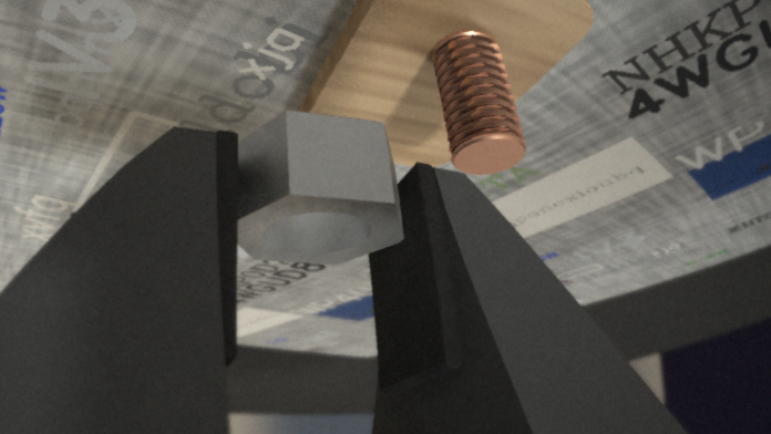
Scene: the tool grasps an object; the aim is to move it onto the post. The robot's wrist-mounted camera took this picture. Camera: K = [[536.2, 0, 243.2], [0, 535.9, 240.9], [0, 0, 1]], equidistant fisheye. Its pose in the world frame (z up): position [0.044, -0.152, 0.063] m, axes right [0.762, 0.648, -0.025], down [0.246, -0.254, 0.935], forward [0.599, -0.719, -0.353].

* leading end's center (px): [312, 158]
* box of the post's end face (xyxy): [452, 137, 526, 175]
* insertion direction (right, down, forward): [0.03, -0.94, 0.35]
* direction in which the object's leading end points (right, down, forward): [0.00, -0.93, 0.37]
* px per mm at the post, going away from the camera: 3.3
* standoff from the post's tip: 5.3 mm
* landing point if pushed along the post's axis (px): [311, 121]
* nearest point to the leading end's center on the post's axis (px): [495, 190]
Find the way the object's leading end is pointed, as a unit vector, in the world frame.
[-0.01, -0.03, -1.00]
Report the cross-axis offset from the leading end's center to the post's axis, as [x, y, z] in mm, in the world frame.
[25.1, 12.9, 0.0]
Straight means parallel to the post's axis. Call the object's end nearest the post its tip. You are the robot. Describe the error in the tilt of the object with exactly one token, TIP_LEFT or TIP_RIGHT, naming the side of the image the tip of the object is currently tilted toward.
TIP_LEFT
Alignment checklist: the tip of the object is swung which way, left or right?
left
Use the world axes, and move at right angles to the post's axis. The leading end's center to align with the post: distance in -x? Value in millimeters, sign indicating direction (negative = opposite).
-25.1
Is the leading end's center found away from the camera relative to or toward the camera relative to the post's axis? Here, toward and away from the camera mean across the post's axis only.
toward
